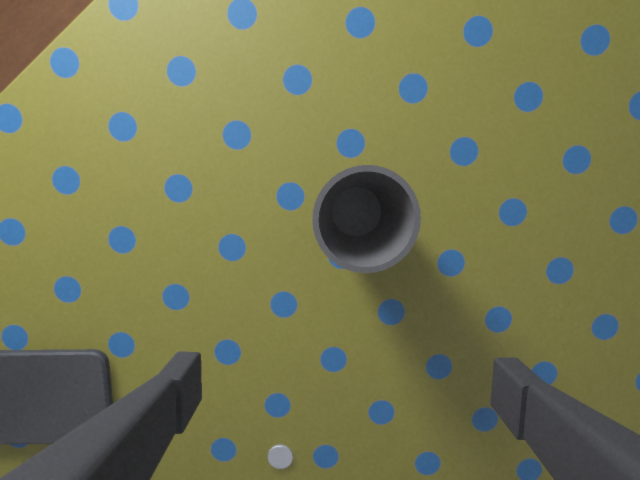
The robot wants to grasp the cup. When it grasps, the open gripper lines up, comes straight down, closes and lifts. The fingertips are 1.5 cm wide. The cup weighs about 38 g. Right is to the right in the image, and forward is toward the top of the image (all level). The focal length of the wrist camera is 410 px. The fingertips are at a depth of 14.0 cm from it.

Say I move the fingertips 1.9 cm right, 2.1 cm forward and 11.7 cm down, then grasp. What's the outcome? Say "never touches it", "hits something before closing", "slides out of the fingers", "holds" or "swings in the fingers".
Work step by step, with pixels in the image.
Open fingertips: (286, 255) and (446, 258)
Their height above the table: 4.8 cm
Way in: clear.
The fingers overlap it by 2.2 cm from their tips.
They meet a corner or a slope.
That's too steep for friction to hold.
Answer: slides out of the fingers
